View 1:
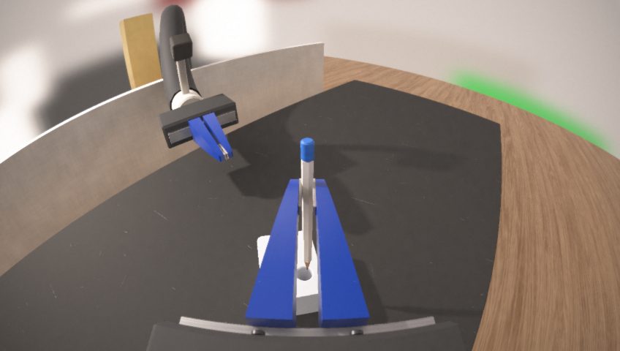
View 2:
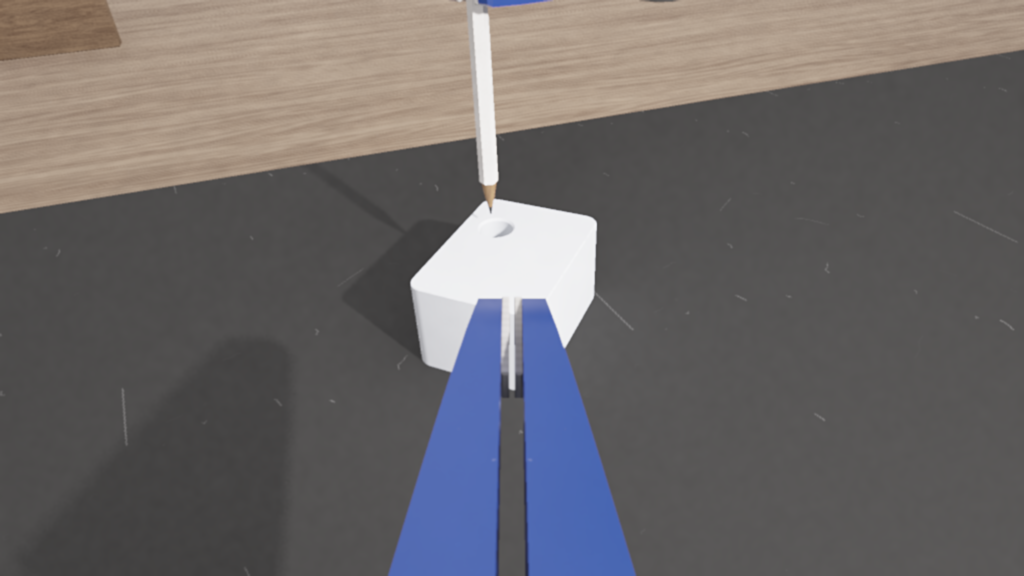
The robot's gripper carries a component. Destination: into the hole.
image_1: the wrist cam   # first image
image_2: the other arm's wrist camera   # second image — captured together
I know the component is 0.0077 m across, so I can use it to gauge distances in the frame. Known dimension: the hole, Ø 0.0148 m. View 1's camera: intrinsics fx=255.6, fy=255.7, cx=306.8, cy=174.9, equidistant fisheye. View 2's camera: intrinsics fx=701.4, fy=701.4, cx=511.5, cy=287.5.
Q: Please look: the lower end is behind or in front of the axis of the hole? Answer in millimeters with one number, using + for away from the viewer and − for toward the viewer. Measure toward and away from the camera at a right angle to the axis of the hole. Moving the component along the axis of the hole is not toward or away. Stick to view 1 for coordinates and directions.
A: 0
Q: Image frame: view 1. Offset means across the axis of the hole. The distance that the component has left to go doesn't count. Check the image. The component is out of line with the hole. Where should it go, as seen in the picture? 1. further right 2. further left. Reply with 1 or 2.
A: 2
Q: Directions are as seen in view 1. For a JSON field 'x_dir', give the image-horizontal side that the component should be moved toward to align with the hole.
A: left
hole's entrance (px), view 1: (304, 273)
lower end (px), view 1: (307, 269)
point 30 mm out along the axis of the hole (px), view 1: (304, 254)
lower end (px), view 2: (490, 213)
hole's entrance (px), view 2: (496, 227)
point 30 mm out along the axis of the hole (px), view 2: (492, 166)
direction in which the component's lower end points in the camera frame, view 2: [0.04, 0.80, 0.60]
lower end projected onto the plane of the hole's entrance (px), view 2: (491, 226)
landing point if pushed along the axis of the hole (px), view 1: (307, 273)
